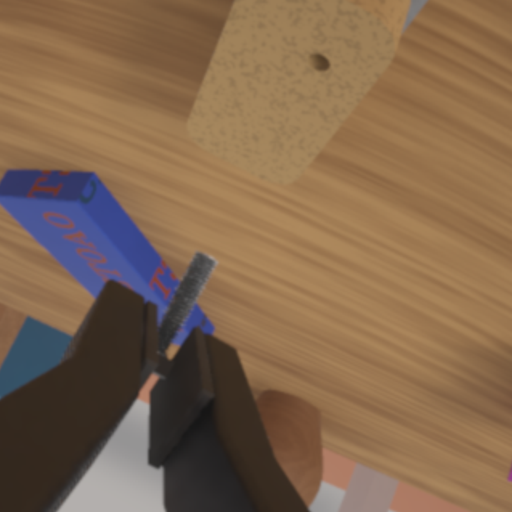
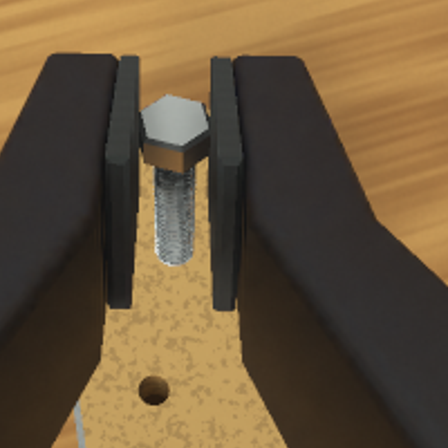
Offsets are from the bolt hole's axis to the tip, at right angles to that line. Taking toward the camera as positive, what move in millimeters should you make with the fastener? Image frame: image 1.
3.2 mm
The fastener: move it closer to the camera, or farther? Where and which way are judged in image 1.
Closer
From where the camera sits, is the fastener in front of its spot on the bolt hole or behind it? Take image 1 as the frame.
behind
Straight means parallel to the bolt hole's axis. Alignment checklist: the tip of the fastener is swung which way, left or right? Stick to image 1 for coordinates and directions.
right
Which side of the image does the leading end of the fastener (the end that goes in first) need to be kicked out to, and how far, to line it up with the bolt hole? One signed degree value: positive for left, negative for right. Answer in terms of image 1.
3°
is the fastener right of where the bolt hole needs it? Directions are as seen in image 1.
no
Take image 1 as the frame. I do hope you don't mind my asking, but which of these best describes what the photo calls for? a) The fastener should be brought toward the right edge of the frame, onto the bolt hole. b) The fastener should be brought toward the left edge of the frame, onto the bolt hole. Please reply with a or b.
a
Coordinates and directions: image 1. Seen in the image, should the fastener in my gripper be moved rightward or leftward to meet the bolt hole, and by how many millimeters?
Rightward, 3.5 mm
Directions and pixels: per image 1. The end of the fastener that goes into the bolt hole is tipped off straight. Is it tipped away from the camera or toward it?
toward
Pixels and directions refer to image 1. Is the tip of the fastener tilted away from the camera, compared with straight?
No
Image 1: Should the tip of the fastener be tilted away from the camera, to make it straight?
Yes
